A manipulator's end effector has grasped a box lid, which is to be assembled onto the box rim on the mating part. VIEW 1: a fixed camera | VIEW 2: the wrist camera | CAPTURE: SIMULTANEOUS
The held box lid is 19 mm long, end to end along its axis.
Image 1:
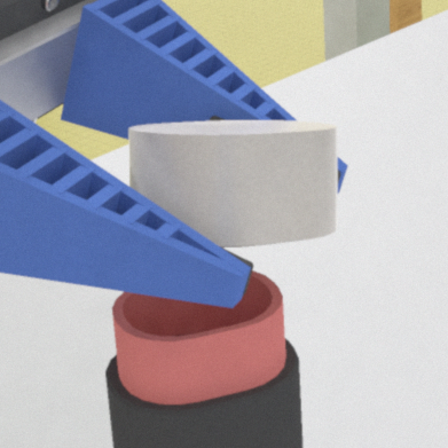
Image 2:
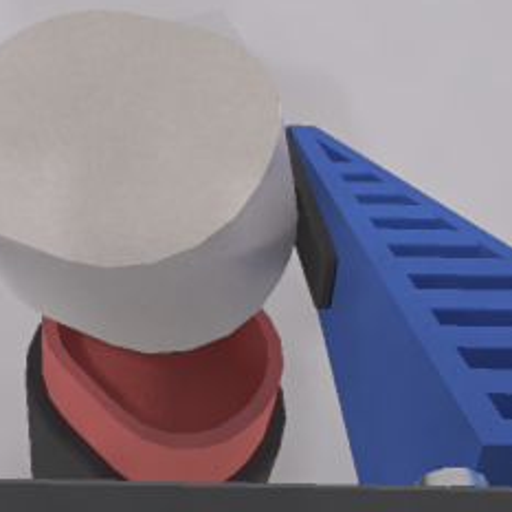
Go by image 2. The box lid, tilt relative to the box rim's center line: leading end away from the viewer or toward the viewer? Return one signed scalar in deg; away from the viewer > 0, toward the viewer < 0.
6

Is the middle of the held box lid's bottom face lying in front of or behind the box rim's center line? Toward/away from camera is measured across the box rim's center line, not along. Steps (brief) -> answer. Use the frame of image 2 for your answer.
Image 2: leading end at (138, 219), box rim at (160, 331)
Image 1: leading end at (234, 231), box rim at (197, 302)
Let g be the gap along the axis, d the offset away from image 2's camera, and s the offset to the right in image 2
s ≈ -4.1 mm
In image 2 it looks 12.5 mm out along the axis: 0.52 g + 0.86 d + 0.03 s = 12.5
In image 1 it looks 12.1 mm out along the axis: 0.88 g - 0.28 d - 0.38 s = 12.1
Solving: g = 14.0 mm, d = 6.2 mm
Answer: behind

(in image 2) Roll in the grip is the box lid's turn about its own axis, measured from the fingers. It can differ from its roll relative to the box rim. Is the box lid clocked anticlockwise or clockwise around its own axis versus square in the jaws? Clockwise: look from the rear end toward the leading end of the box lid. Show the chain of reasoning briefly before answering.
Across its leading end, its midline runs from (76, 330) to (193, 121)
Square in the fingers, that would run from (141, 339) to (136, 118)
So it's rolled about 29° clockwise
Answer: clockwise

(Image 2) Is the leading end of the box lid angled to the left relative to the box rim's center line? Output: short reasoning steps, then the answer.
Leading end at (138, 219)
10 mm back along its center line: (119, 171)
If it were straight, that would be at (143, 164)
The difference has a component of 23.5 px to the left
At about 8.89 px/mm, that's 23.5 / 8.89 = 2.6 mm
Its rear end leans asin(2.6 / 10) = 15° that way, so its leading end points to the right
Answer: no

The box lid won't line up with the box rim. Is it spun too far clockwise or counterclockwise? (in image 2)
It's spun 16° too far counterclockwise.
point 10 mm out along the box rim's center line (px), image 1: (193, 253)
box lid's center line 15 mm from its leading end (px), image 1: (233, 148)
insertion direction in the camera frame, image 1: [0.06, 0.94, 0.34]
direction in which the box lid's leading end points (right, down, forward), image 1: [0.00, 1.00, 0.06]
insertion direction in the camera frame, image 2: [-0.02, 0.70, 0.71]
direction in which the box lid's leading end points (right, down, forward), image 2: [0.26, 0.63, 0.73]
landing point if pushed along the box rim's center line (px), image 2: (133, 284)
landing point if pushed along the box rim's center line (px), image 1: (238, 299)
